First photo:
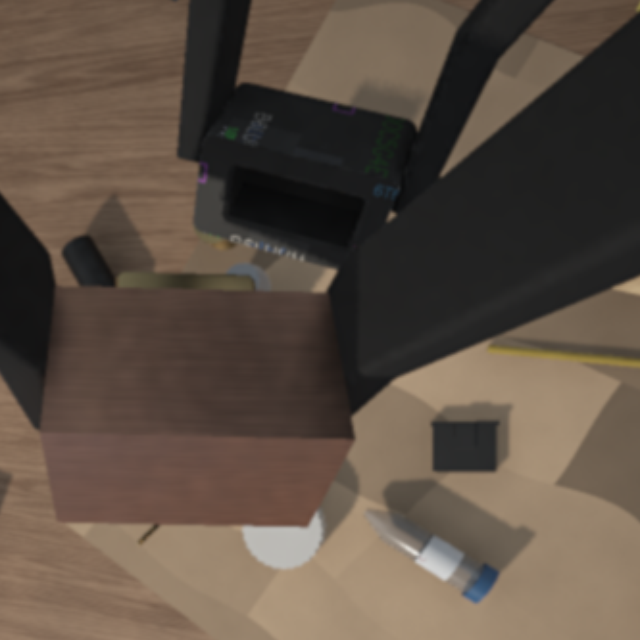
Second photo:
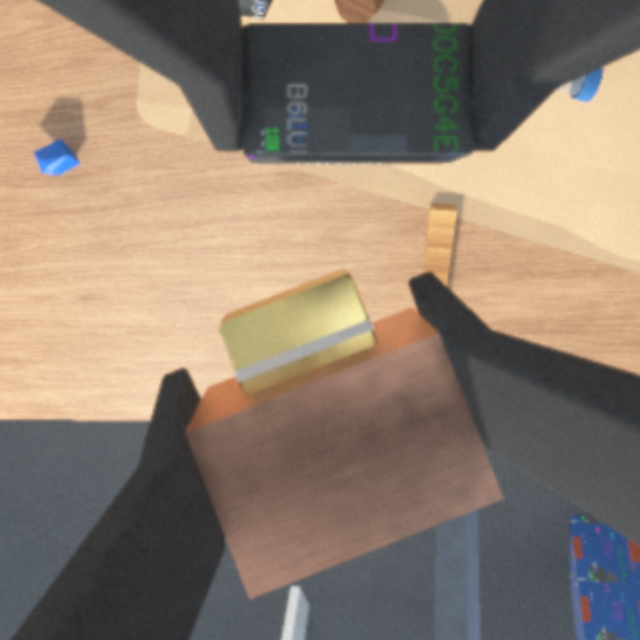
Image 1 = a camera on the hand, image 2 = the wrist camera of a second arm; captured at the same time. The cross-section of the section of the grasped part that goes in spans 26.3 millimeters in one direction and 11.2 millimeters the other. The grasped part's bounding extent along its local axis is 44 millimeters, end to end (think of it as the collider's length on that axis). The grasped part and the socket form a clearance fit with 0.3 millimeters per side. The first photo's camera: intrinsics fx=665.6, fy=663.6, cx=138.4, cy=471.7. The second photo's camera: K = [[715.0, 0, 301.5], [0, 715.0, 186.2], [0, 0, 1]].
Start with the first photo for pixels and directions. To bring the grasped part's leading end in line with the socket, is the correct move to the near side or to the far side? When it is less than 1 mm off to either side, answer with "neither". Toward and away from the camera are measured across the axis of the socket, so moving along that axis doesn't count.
near side
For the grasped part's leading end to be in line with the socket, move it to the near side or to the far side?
near side
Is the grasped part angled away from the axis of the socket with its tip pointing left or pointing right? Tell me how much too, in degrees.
21 deg left
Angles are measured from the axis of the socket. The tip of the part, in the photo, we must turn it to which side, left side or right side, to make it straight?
right
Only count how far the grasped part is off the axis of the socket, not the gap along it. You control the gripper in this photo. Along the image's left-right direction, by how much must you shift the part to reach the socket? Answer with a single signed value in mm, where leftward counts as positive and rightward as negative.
-12.0 mm
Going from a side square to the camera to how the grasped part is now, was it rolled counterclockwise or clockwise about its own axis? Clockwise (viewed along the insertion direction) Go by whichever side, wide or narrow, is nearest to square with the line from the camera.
clockwise
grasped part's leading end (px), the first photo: (183,294)
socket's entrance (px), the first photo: (291,210)
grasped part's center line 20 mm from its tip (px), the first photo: (186,373)
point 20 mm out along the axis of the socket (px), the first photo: (264,271)
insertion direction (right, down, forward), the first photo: [0.37, -0.78, 0.51]
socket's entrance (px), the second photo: (359,158)
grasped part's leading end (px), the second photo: (284,294)
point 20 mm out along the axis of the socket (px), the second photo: (360,269)
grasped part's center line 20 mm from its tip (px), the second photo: (322,393)
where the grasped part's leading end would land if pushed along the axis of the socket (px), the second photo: (284,161)
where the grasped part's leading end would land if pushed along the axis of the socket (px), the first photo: (223,219)
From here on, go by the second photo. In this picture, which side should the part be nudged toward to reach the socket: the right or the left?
It should be nudged toward the right.
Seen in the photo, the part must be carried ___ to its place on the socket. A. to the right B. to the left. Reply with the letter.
A
